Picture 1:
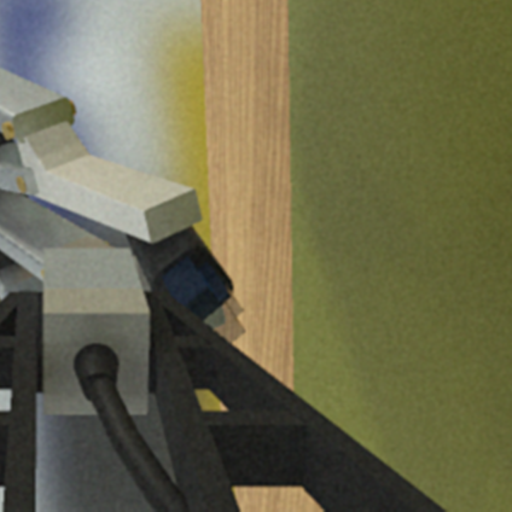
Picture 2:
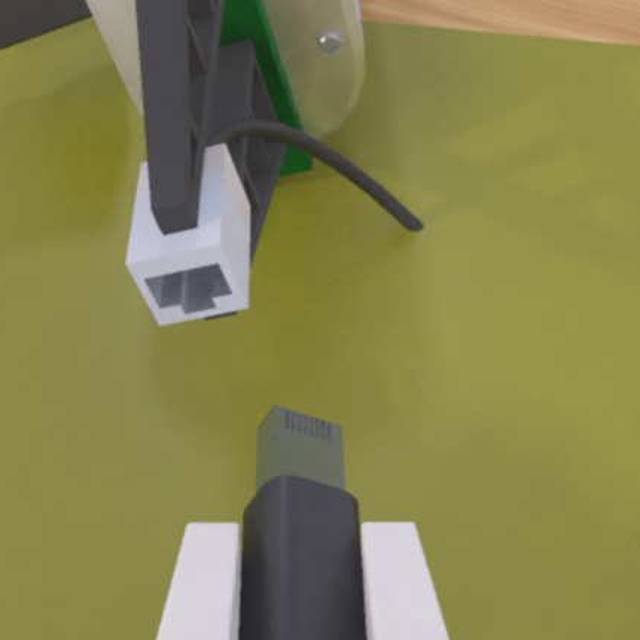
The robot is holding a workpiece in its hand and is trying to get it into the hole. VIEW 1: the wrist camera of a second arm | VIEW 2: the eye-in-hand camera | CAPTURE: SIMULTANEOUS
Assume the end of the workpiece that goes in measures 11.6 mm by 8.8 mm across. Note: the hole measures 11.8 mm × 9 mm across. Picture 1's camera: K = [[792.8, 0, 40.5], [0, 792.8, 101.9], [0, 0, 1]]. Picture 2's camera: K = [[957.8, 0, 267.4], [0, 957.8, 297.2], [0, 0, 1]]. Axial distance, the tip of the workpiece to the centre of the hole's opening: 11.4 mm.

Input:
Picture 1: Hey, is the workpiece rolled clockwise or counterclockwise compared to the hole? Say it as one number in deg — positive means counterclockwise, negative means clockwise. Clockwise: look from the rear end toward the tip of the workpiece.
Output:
-41

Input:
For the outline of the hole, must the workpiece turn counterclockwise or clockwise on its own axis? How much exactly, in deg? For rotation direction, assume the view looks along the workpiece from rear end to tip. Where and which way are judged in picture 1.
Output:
counterclockwise, 41°

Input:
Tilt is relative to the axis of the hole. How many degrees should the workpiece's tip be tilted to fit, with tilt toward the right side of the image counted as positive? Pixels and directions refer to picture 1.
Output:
-3°

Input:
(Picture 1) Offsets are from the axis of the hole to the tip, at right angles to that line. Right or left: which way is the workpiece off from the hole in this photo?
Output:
It's off to the right.

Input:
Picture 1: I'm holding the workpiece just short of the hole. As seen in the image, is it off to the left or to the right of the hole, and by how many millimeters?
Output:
To the right, 19.0 mm

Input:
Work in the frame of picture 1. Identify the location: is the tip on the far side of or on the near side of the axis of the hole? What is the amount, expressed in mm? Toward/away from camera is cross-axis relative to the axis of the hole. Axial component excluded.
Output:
far side, 17.5 mm

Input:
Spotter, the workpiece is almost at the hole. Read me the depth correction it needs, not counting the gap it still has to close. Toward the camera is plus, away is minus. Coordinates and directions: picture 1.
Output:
+17.5 mm
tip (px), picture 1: (212, 320)
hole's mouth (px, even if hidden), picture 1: (86, 290)
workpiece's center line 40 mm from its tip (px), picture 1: (166, 242)
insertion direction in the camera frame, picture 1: [0.00, 0.18, -0.98]
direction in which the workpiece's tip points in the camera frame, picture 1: [0.05, 0.18, -0.98]
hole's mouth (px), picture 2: (188, 286)
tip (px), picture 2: (299, 426)
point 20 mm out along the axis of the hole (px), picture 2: (179, 390)
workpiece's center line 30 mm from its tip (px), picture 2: (301, 601)
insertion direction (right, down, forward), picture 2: [0.00, -0.71, 0.70]
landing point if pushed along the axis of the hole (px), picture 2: (297, 370)
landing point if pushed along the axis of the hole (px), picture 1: (227, 351)

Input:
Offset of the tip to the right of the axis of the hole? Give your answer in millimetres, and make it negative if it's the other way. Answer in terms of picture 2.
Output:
+17.5

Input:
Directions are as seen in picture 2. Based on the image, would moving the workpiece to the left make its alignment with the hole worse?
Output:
No

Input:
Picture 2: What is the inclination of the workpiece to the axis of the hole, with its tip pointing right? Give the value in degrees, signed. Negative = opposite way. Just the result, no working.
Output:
+1
